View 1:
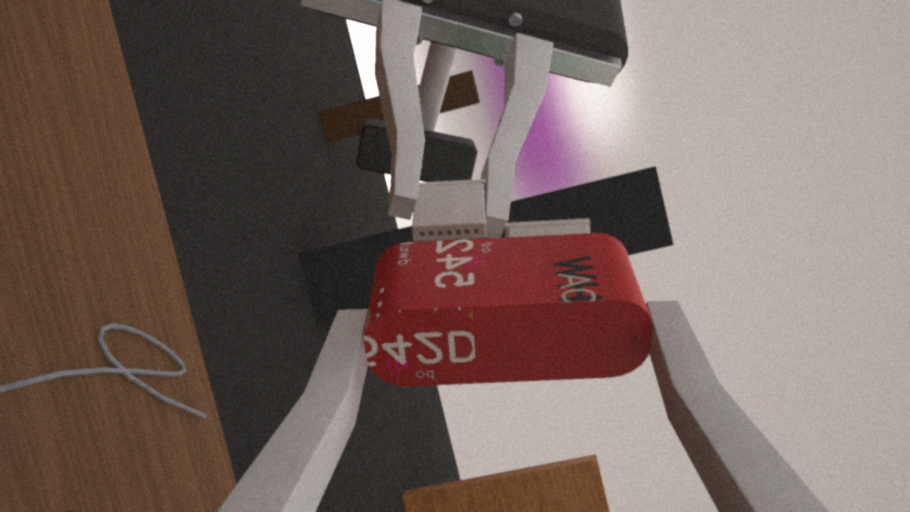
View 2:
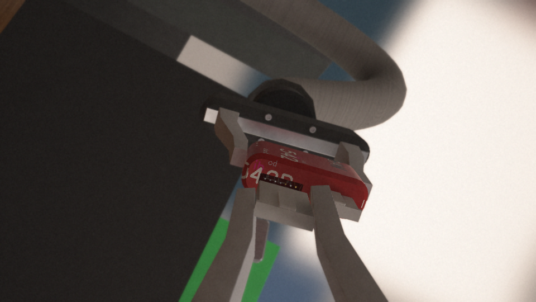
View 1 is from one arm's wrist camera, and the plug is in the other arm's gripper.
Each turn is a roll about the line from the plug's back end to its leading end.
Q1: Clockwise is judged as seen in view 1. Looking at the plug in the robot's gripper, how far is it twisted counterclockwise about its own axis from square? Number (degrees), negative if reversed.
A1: +19

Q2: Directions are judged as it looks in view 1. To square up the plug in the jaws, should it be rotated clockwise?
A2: Yes

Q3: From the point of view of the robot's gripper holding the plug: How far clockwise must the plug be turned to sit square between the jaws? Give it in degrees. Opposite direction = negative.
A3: -19

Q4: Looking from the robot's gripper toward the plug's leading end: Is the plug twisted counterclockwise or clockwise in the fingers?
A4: Clockwise
